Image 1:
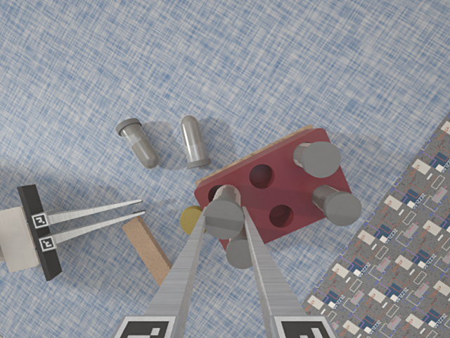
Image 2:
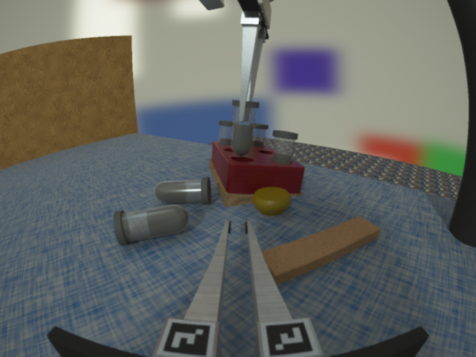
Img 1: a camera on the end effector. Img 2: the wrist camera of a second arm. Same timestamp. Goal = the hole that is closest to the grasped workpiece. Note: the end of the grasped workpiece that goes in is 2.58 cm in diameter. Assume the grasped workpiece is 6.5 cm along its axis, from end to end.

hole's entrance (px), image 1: (220, 196)
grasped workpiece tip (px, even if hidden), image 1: (228, 193)
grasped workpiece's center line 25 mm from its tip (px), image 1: (226, 201)
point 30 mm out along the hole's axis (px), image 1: (218, 206)
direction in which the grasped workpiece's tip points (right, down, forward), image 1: [0.08, -0.18, 0.98]
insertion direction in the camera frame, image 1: [0.04, -0.18, 0.98]
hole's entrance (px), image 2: (242, 159)
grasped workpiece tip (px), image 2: (240, 155)
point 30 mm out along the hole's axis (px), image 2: (245, 133)
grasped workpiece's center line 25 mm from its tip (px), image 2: (242, 135)
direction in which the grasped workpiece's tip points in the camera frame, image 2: [-0.09, 0.93, 0.35]
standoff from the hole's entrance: 2.1 mm
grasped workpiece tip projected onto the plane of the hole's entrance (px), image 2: (240, 157)
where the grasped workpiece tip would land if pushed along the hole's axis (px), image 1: (228, 193)
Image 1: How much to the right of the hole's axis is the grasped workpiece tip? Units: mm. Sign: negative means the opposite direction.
8.6
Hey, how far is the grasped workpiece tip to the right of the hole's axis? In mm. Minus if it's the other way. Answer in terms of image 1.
8.6
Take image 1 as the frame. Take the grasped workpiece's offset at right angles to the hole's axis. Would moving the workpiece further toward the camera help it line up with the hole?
No
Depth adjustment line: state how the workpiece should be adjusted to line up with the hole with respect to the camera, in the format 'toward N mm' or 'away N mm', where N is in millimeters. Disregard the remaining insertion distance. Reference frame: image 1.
away 5.3 mm
